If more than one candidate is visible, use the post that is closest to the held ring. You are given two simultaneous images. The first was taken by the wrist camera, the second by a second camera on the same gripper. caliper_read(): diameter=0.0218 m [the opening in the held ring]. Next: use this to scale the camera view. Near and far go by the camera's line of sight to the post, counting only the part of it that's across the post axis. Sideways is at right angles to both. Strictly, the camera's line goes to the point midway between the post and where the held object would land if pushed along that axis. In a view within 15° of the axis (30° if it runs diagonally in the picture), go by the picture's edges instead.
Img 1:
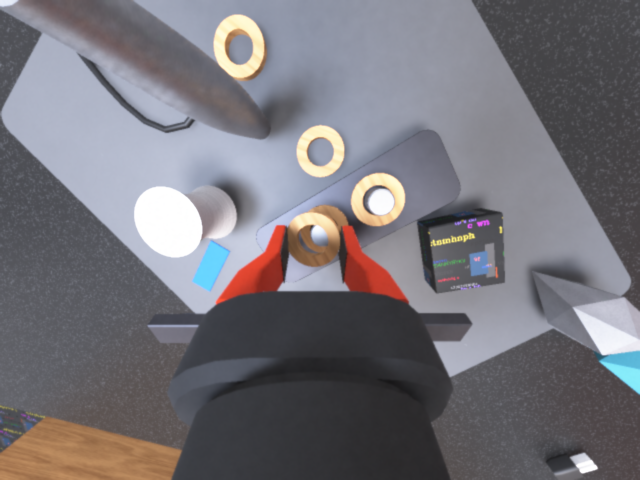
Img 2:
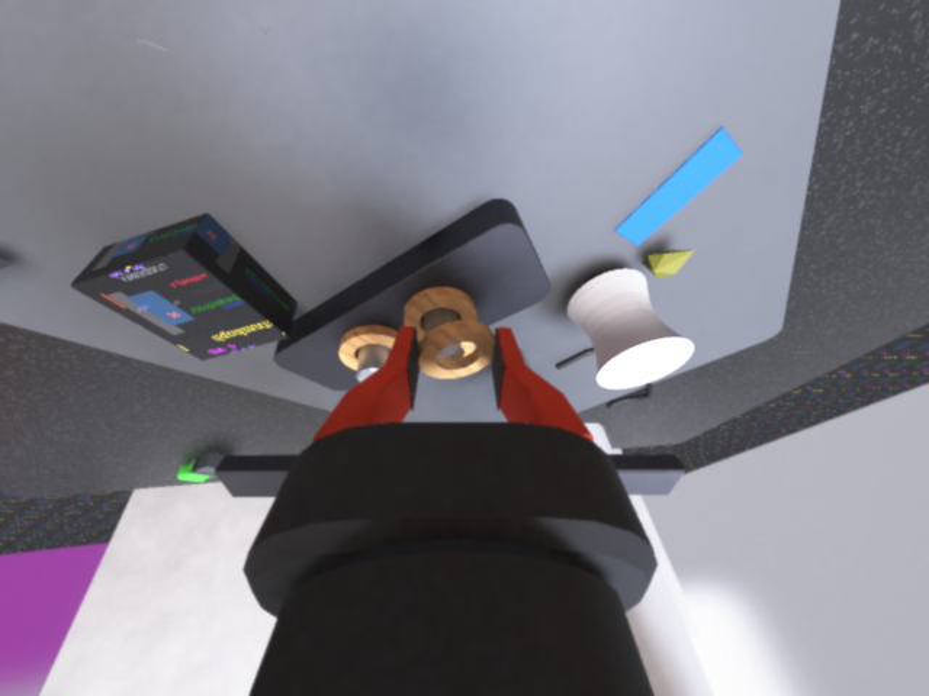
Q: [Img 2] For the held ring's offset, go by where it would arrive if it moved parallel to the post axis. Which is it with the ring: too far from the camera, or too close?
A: Too close to the camera, 1.6 mm.

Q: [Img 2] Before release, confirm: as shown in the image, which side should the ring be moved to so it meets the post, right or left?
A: Left

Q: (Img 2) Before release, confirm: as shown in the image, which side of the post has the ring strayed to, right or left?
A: Right

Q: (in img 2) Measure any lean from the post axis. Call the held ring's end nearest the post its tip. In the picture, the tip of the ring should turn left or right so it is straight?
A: right

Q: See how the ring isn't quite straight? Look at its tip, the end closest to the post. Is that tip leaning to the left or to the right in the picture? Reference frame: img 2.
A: Left

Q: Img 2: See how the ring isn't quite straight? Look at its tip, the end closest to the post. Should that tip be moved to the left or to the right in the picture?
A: Right
